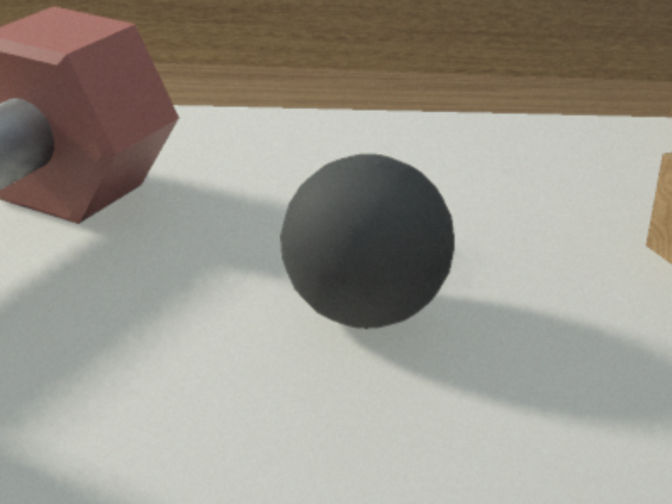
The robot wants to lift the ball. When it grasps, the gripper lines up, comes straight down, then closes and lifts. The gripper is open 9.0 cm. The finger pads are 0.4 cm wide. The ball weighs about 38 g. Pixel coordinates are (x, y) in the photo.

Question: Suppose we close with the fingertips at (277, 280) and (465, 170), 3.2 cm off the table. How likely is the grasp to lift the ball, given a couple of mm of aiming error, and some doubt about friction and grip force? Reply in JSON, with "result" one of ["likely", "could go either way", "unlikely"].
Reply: {"result": "could go either way"}
